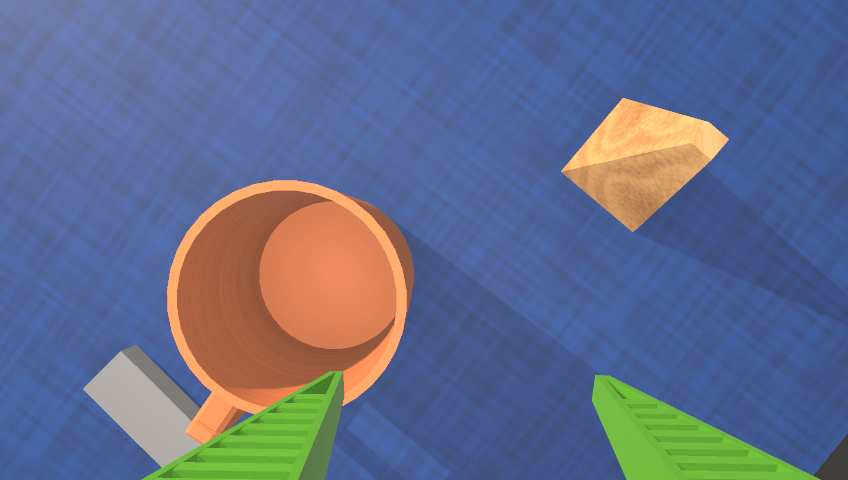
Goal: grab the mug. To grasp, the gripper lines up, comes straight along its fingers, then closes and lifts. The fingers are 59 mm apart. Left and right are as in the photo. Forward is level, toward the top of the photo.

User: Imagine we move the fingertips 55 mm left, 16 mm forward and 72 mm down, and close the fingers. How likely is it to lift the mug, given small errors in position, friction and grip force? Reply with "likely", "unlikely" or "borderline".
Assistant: unlikely

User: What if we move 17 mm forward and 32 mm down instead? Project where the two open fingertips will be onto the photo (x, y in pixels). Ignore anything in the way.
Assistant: (363, 290) and (555, 293)
